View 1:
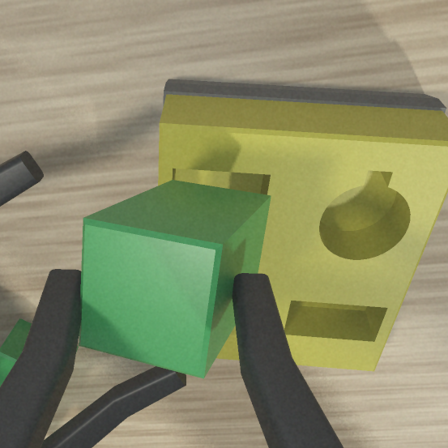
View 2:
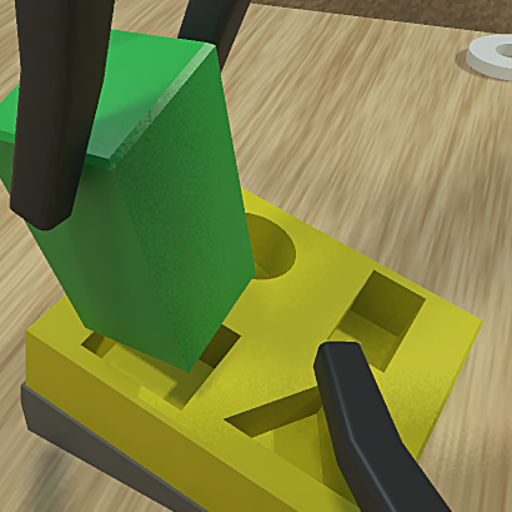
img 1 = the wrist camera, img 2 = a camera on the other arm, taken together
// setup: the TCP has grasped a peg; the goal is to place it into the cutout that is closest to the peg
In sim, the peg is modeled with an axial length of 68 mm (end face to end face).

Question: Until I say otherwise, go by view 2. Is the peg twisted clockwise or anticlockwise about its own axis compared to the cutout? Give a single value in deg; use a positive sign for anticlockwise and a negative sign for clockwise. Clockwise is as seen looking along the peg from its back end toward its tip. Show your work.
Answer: Across its tip, its midline runs from (138, 348) to (200, 261)
Matched to the cutout, that would run from (138, 348) to (200, 261)
So it's rolled about 0°
=> 0

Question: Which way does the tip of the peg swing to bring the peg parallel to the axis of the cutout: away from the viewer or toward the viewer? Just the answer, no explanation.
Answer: Toward

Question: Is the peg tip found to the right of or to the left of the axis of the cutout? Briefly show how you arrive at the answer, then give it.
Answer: Tip at (170, 303), cutout at (163, 340)
Gap along the axis ≈ 16.4 mm
Pushed straight in, it lands at (160, 340)
Its miss has a component of 3.1 px to the left
Scale that way ≈ 3.39 px/mm
Offset = 3.1 / 3.39 = 0.9 mm
=> Left

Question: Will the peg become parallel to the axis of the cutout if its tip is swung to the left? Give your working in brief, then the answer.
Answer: Tip at (170, 303)
50 mm back along its center line: (117, 160)
If it were straight, that would be at (213, 148)
The difference has a component of 88.1 px to the left
At about 4.7 px/mm, that's 88.1 / 4.7 = 18.7 mm
Its back end leans asin(18.7 / 50) = 22° that way, so its tip points to the right
=> Yes
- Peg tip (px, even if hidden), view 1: (214, 236)
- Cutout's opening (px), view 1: (217, 214)
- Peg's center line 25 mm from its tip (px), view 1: (194, 254)
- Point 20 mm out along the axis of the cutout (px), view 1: (216, 243)
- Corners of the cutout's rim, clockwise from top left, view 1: (172, 168), (270, 174), (257, 255), (169, 248)
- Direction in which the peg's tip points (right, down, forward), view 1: [0.33, -0.34, 0.88]
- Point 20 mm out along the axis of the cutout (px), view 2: (176, 294)
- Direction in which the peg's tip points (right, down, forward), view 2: [0.25, 0.52, 0.82]
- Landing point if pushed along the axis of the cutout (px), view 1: (215, 212)
